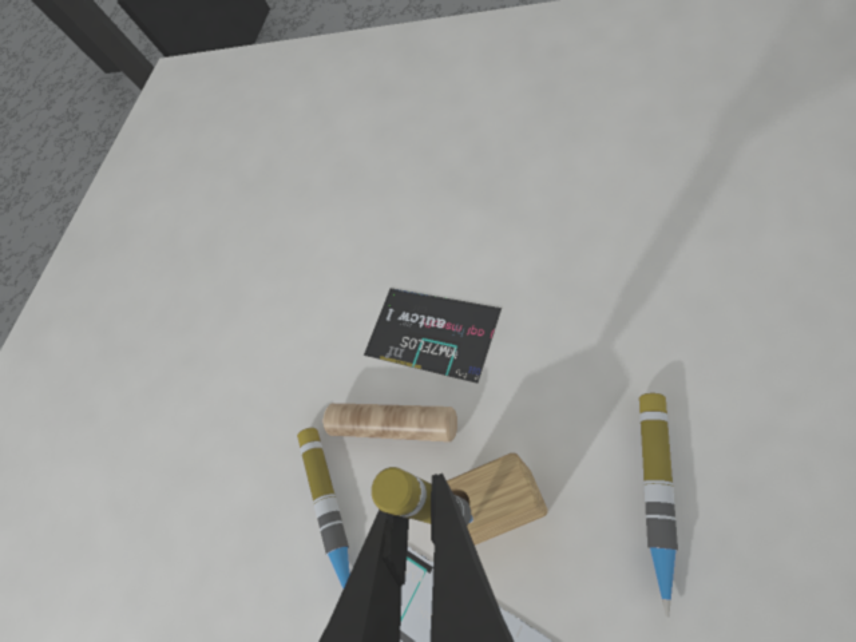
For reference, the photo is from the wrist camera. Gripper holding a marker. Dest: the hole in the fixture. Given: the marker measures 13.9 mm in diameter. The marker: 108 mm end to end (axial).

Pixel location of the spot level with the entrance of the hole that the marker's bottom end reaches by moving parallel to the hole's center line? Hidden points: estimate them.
(472, 520)
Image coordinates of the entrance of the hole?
(456, 503)
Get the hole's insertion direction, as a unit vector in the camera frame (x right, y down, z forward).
[0.31, 0.41, 0.86]
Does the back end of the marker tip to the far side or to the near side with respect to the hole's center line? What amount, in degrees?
0 deg
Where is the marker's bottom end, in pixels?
(472, 520)
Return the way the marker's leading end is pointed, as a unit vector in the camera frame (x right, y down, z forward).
[0.31, 0.41, 0.86]
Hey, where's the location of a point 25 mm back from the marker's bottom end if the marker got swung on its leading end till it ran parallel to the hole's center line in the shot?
(459, 514)
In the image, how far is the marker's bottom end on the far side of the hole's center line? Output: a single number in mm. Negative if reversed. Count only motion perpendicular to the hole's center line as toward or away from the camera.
-10.9
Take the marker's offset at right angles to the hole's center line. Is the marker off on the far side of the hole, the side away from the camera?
No
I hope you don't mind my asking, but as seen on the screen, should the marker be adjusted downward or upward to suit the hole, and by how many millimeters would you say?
Upward, 4.3 mm
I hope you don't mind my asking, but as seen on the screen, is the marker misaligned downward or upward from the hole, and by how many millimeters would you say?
Downward, 4.3 mm
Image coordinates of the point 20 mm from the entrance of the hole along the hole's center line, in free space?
(444, 498)
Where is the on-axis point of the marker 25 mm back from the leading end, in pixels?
(459, 514)
